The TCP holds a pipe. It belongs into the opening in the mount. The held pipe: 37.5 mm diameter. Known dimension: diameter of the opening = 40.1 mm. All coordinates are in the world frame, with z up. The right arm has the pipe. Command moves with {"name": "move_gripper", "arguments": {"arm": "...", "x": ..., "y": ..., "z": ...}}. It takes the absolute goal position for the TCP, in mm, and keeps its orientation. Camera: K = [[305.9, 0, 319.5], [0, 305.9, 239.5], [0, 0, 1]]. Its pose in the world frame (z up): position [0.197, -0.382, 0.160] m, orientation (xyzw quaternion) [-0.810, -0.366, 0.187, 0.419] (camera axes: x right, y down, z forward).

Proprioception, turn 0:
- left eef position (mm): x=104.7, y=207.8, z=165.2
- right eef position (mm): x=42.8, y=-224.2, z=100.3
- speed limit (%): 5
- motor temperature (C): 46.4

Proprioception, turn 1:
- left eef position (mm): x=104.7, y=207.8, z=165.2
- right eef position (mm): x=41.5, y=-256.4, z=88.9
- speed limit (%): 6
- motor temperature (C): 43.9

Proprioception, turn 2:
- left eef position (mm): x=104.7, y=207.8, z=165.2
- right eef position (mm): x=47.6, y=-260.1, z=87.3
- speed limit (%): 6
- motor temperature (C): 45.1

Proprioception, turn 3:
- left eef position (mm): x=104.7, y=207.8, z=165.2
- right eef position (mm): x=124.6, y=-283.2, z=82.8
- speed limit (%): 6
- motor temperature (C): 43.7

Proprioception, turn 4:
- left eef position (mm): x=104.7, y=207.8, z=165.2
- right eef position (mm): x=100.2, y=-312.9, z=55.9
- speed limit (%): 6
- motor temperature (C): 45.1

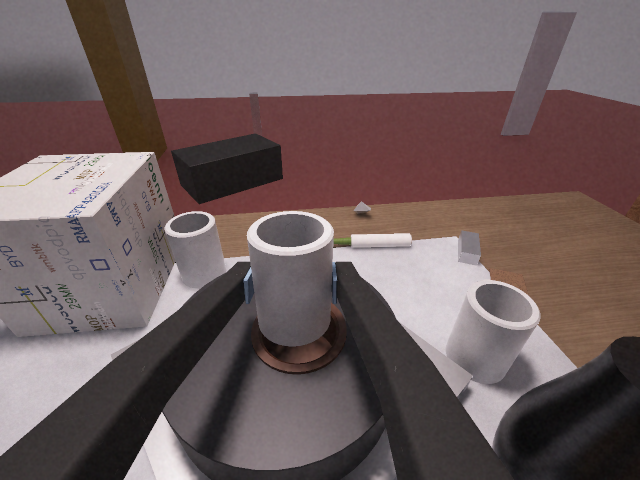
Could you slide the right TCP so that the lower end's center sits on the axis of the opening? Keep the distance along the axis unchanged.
{"name": "move_gripper", "arguments": {"arm": "right", "x": 101.9, "y": -311.6, "z": 55.9}}
